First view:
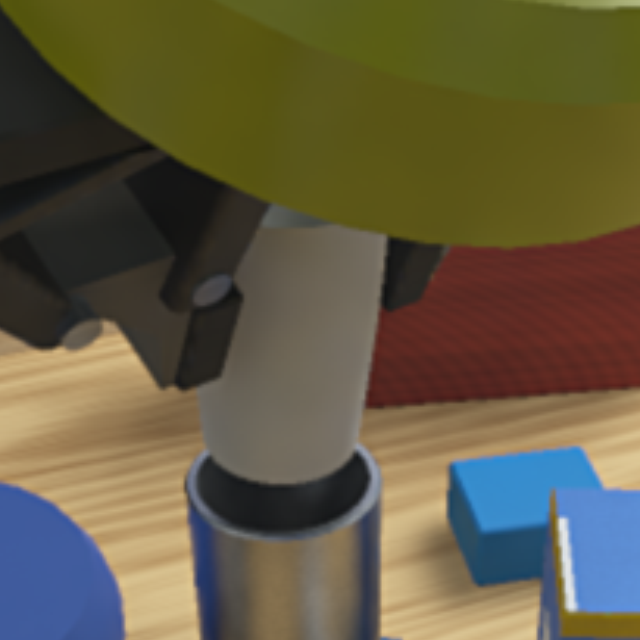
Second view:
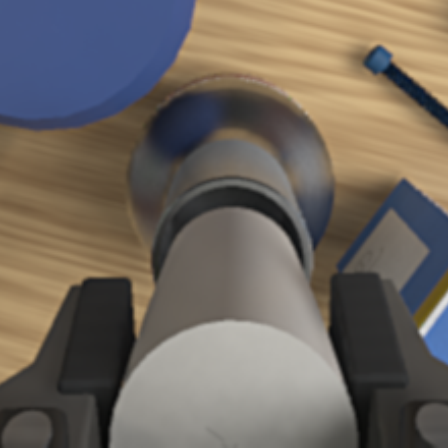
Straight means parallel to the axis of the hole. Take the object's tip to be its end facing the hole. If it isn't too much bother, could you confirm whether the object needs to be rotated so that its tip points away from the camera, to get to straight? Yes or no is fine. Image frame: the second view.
Yes
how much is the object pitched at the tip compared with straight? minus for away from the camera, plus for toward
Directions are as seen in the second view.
+6°
